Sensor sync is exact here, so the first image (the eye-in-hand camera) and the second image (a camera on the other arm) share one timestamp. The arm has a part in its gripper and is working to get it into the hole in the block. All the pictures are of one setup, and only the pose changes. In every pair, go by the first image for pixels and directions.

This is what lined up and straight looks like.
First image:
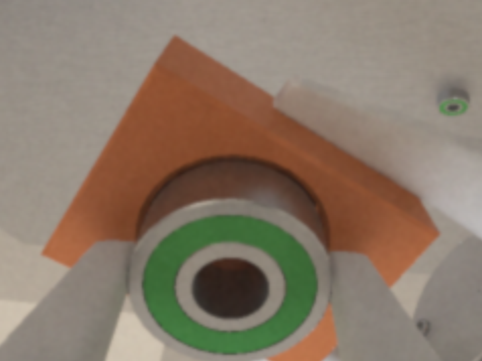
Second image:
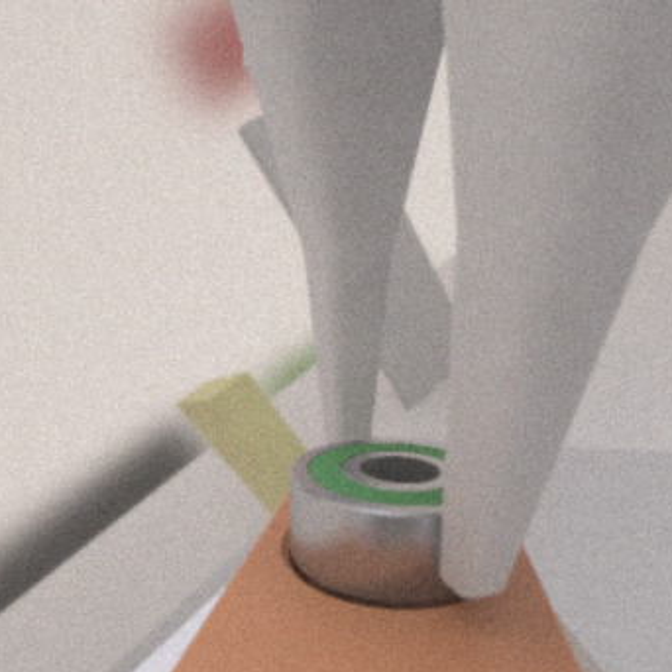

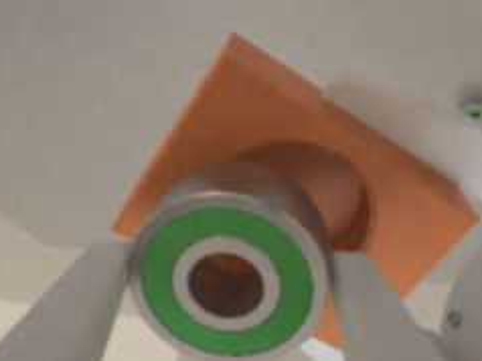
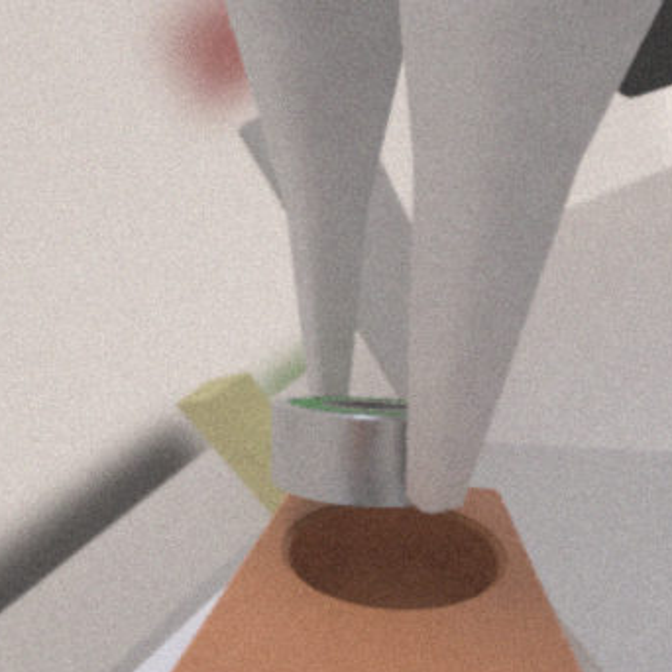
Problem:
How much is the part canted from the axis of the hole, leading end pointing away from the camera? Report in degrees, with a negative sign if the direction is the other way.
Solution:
3
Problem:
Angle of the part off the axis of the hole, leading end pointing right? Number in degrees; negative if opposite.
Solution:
6
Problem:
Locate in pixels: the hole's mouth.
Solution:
[287, 222]

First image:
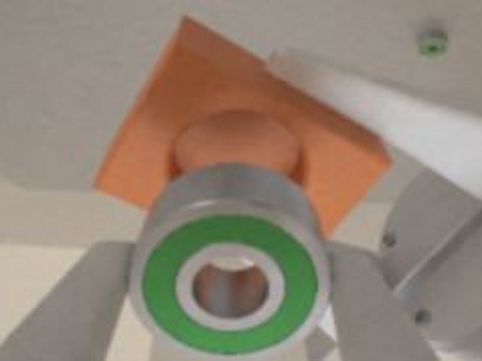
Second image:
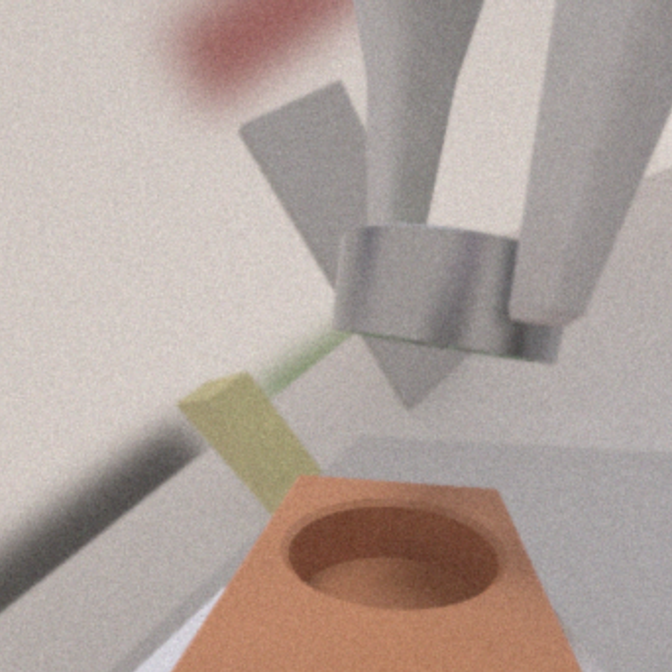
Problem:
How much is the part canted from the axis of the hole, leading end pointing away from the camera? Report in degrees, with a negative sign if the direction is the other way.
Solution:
7
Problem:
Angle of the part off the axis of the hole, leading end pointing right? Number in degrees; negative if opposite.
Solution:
2
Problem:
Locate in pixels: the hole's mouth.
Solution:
[237, 174]

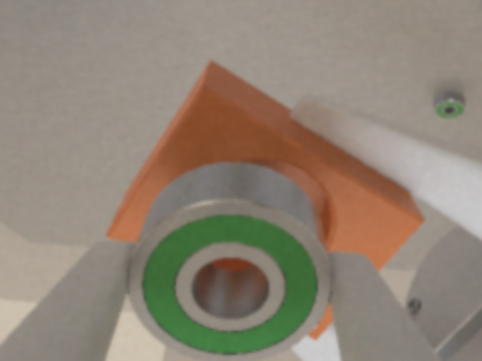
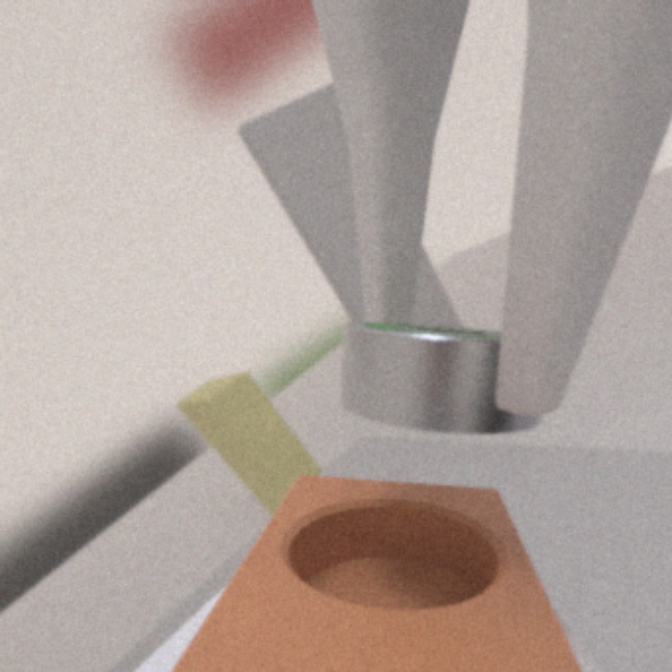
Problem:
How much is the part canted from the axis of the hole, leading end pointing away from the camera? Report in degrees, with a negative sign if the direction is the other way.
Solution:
0
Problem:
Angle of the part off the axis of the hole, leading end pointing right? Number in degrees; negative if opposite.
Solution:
0
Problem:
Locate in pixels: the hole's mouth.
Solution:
[259, 226]

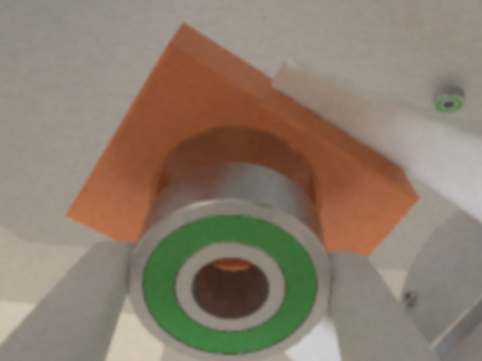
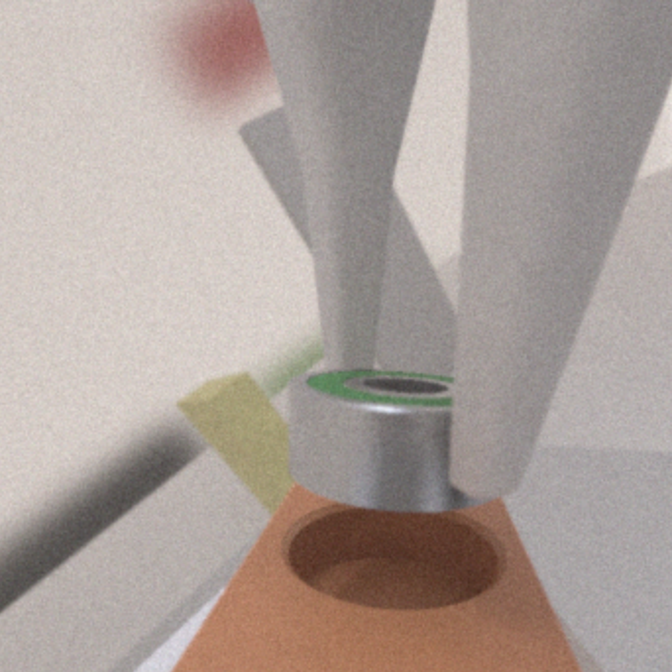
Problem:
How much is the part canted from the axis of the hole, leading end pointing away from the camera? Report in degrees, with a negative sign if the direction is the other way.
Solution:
0
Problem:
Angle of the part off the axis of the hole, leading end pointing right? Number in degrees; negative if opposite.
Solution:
0
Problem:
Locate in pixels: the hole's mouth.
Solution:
[236, 204]

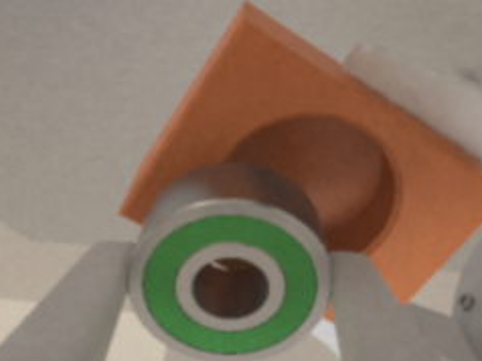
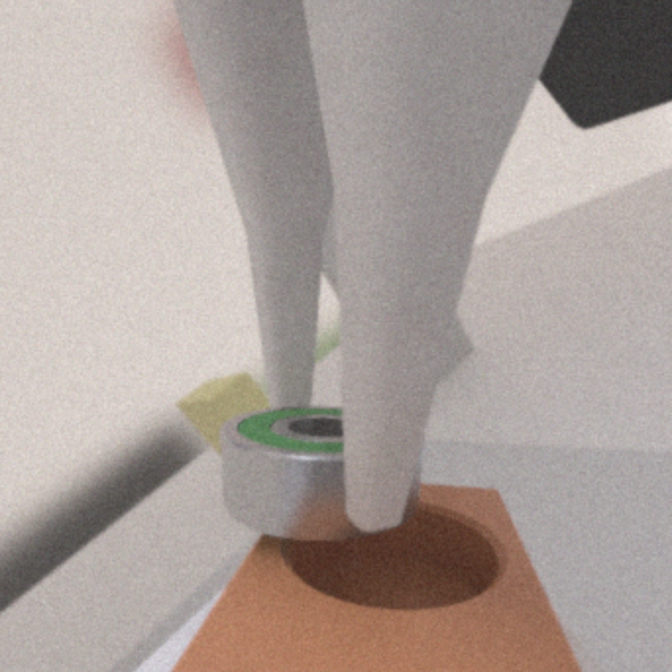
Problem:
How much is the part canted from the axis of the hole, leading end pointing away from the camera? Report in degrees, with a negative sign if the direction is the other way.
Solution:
0
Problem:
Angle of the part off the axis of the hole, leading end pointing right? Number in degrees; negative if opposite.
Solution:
0
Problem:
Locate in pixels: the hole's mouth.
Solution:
[308, 201]
